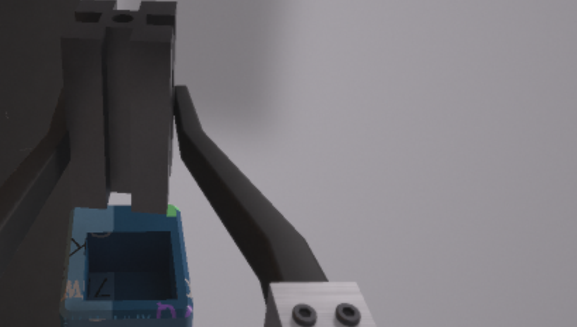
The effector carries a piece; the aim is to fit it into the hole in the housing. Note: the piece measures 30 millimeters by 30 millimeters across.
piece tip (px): [125, 180]
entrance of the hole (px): [129, 263]
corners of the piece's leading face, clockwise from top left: [89, 151], [172, 156], [167, 214], [71, 206]
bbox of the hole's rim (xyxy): [82, 231, 178, 301]
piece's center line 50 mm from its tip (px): [123, 45]
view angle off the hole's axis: 44 degrees
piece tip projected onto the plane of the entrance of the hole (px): [126, 240]
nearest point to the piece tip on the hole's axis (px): [128, 201]

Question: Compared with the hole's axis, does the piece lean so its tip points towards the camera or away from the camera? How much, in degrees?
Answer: 0 degrees

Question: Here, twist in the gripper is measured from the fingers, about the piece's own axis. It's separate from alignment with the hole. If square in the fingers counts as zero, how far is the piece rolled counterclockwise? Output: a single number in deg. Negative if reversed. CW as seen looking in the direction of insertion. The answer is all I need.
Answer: -8

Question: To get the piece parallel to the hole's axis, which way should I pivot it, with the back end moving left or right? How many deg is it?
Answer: 0 degrees

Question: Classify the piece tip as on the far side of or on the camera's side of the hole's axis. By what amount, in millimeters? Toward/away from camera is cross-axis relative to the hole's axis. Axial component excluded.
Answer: far side, 10.6 mm

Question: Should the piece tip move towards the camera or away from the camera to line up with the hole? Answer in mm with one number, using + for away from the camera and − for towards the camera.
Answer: -10.6

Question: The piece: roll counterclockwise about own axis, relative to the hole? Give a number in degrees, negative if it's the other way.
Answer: -8
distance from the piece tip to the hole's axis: 10.6 mm
